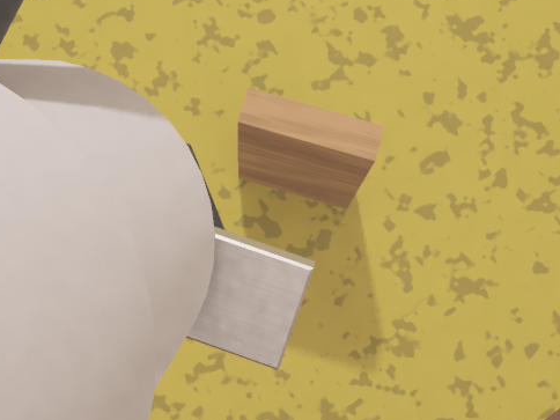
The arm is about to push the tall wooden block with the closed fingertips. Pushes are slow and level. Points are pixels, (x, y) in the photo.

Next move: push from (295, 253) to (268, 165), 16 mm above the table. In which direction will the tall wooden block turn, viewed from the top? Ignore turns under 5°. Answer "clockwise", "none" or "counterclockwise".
clockwise
